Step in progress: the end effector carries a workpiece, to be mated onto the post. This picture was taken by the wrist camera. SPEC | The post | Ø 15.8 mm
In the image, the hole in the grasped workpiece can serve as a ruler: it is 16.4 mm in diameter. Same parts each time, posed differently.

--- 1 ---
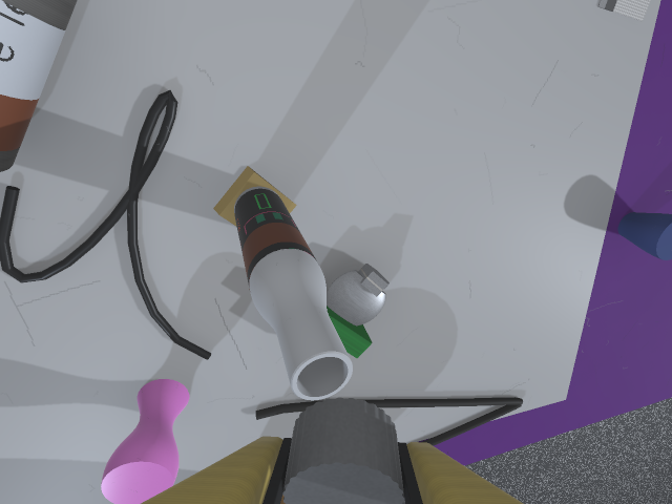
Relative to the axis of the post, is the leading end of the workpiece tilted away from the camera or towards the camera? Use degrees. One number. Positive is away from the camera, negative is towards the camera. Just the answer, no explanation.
6
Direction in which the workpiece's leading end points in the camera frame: [0.04, -0.45, 0.89]
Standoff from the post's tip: 14.3 mm

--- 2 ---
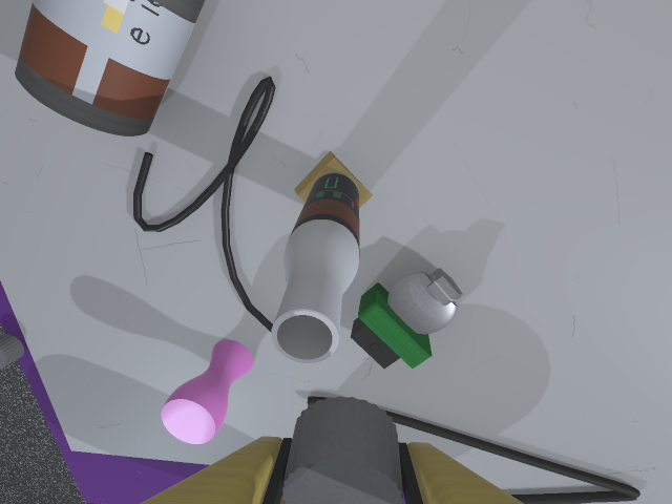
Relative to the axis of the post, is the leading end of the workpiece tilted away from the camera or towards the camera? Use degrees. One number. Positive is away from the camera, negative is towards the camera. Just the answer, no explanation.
0
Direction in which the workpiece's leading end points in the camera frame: [0.08, -0.43, 0.90]
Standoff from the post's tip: 13.7 mm

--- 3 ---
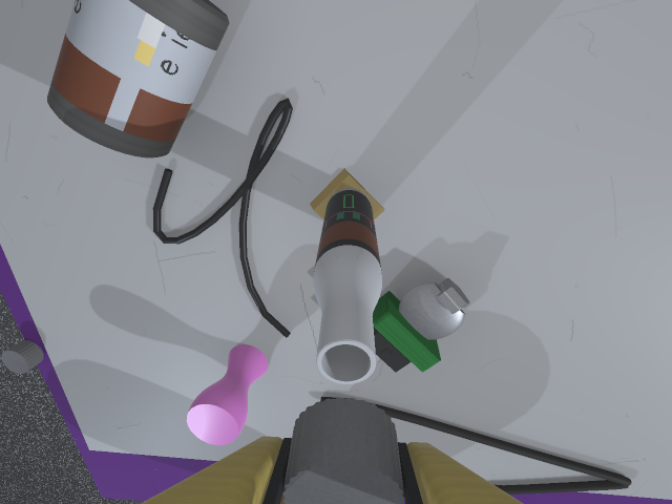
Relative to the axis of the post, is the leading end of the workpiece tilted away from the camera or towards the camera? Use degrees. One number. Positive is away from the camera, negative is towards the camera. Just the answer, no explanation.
0
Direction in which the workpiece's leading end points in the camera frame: [0.04, -0.45, 0.89]
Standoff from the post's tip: 20.0 mm

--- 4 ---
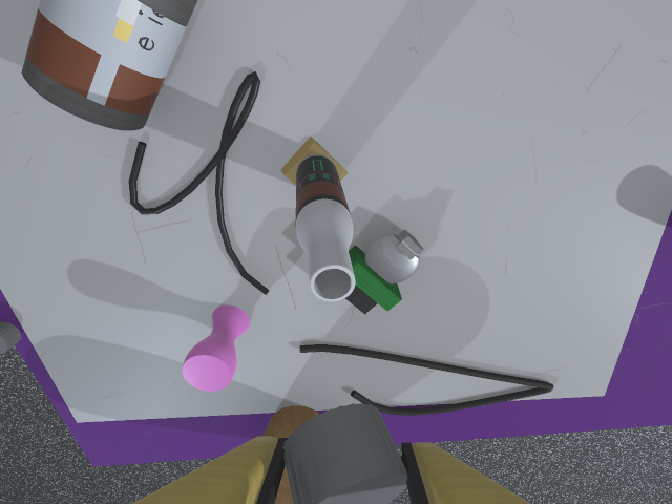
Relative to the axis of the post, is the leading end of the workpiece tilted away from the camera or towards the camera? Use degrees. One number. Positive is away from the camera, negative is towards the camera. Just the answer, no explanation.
-8
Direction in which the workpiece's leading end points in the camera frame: [-0.32, -0.59, 0.74]
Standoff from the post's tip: 53.5 mm

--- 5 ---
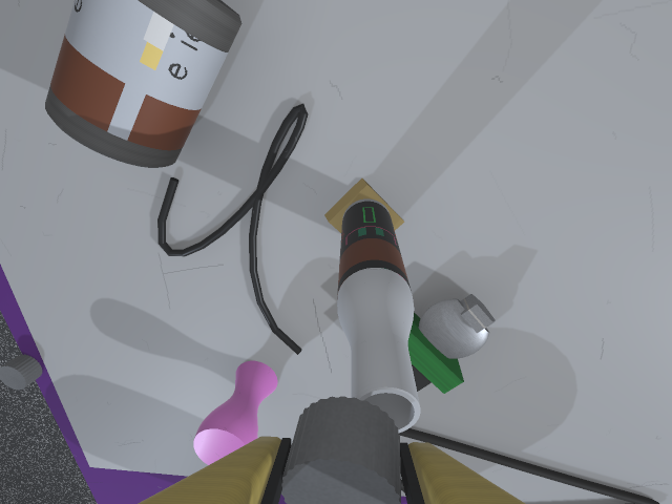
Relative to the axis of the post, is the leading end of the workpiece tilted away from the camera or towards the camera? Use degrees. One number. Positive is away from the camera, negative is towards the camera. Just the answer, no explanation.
2
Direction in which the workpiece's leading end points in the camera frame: [0.14, -0.43, 0.89]
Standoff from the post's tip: 6.5 mm

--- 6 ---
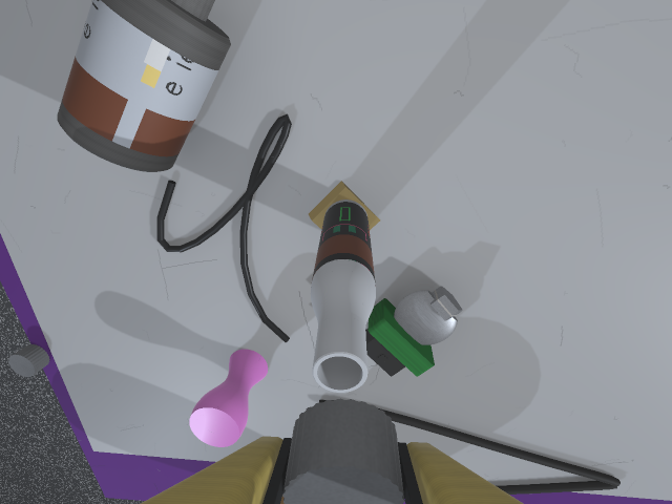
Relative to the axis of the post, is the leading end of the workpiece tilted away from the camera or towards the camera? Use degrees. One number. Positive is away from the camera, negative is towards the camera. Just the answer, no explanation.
-2
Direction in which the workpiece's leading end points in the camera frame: [0.04, -0.48, 0.88]
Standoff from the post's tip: 24.3 mm
